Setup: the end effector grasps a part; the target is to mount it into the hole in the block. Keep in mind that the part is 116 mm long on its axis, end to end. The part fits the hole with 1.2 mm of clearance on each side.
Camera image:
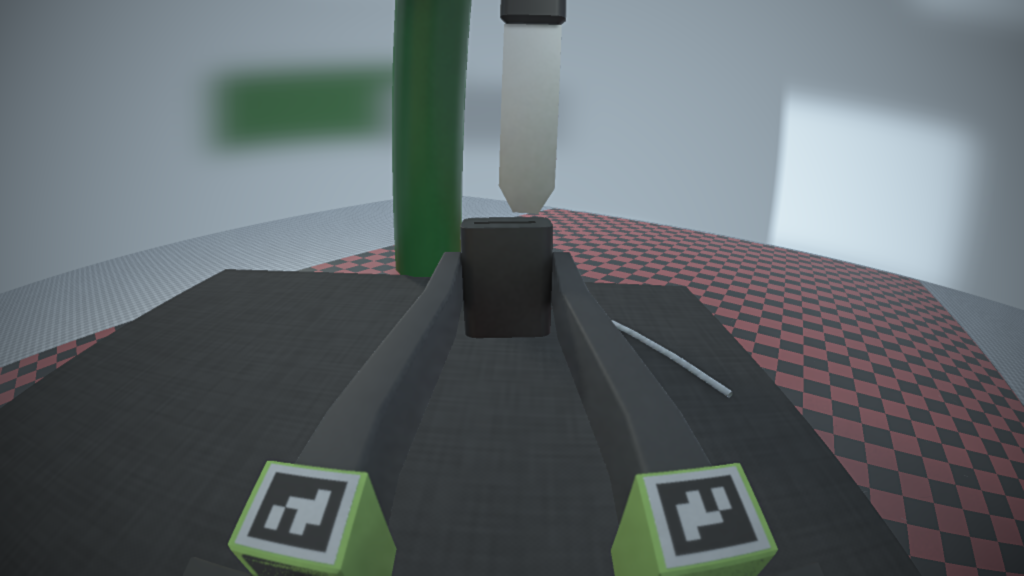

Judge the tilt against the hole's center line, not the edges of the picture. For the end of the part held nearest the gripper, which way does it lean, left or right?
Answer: right

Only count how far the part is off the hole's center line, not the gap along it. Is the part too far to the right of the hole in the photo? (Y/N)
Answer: Y
